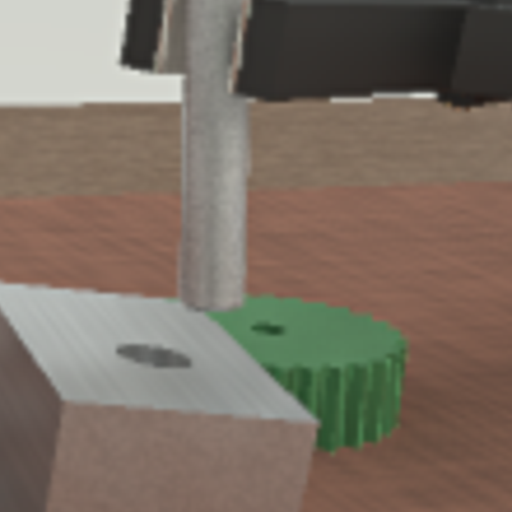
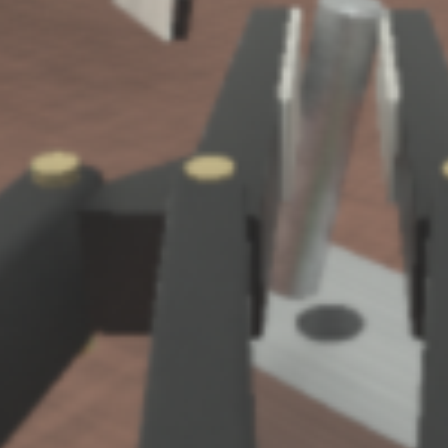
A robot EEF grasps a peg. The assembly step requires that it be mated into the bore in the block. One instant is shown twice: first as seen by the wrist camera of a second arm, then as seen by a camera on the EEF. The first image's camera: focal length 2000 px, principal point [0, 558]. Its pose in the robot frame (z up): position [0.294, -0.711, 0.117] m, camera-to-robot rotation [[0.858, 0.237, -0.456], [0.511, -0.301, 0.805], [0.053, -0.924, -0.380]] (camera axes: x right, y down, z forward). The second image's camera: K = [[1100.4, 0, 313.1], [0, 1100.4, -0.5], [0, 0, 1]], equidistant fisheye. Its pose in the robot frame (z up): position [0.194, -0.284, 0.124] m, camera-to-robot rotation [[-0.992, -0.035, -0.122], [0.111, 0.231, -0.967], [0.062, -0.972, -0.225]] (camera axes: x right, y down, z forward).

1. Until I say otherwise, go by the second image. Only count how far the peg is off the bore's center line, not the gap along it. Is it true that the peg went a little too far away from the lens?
No
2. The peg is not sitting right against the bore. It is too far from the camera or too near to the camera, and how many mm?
Too near to the camera, by 2.7 mm.
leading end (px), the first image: [212, 308]
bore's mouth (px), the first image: [154, 356]
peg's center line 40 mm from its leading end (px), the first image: [217, 32]
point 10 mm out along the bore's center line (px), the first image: [166, 292]
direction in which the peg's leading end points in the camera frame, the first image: [0.01, 0.97, 0.24]
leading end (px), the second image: [288, 285]
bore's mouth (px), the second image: [330, 322]
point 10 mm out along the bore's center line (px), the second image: [330, 272]
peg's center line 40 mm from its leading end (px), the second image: [339, 60]
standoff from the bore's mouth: 9.1 mm
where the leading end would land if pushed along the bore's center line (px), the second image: [289, 331]
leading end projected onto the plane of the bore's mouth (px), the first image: [200, 366]
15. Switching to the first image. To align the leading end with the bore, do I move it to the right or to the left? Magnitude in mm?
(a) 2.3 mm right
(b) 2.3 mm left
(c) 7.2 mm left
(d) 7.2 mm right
c
